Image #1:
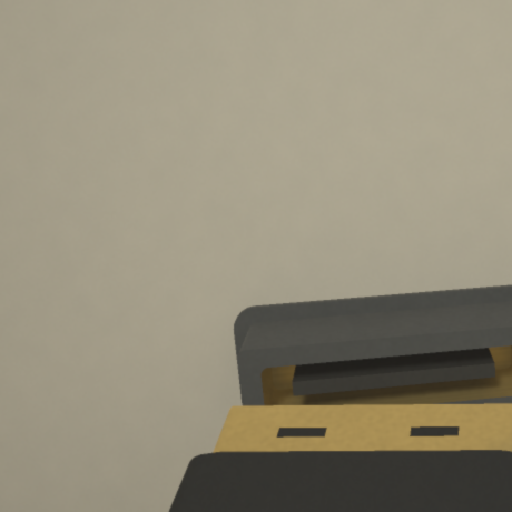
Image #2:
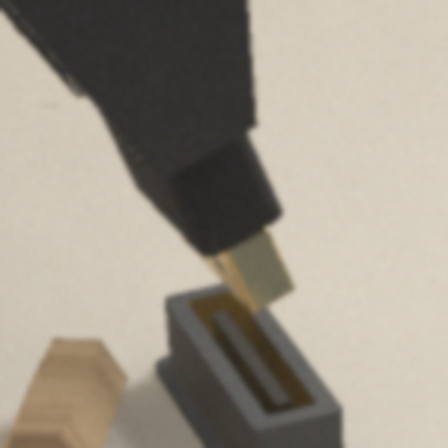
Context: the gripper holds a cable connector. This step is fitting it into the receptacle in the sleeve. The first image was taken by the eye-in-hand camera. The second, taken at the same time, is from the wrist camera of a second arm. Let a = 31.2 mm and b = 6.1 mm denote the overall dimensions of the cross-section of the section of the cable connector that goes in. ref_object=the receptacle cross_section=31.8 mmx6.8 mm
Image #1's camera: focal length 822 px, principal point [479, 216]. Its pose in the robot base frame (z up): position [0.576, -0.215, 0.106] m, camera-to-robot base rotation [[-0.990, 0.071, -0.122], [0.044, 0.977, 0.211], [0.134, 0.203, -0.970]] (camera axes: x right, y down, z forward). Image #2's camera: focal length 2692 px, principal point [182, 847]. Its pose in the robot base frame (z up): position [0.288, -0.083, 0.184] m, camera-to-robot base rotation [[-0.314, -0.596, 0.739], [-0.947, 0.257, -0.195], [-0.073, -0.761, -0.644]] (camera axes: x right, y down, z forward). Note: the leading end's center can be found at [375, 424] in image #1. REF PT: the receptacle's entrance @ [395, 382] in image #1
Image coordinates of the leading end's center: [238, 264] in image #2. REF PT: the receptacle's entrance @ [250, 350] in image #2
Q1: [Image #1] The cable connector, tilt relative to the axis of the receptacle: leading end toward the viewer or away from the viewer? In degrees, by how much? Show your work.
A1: If it were straight, the cable connector would be seen about 26° from end-on
It's seen about 45° from end-on
Its tail end leans 45 - 26 = 19° away from the viewer, so its leading end points toward the viewer
Answer: Toward, 19°

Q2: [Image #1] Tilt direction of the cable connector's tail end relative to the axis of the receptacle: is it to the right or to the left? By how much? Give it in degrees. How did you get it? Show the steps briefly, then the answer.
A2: Leading end at [375, 424]
10 mm back along its center line: [363, 497]
If it were straight, that would be at [377, 470]
The difference has a component of 15.6 px to the left
At about 10.3 px/mm, that's 15.6 / 10.3 = 1.5 mm
Its tail end leans asin(1.5 / 10) = 9° that way, so its leading end points to the right
Answer: Left, 9°
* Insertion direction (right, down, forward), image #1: [-0.13, -0.20, 0.97]
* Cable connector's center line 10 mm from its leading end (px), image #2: [205, 195]
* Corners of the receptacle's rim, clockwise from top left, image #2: [185, 300], [234, 289], [319, 404], [267, 416]
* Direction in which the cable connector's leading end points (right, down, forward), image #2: [0.41, 0.73, 0.55]
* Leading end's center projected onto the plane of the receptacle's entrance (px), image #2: [243, 341]
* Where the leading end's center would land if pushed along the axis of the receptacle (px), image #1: [374, 384]

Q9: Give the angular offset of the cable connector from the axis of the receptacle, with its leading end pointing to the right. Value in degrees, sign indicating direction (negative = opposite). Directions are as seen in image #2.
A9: 20

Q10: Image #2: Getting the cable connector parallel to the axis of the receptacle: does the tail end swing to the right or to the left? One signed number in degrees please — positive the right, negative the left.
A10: 20

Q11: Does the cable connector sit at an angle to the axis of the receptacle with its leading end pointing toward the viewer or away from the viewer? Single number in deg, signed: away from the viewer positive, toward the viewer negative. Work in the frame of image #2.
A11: -3
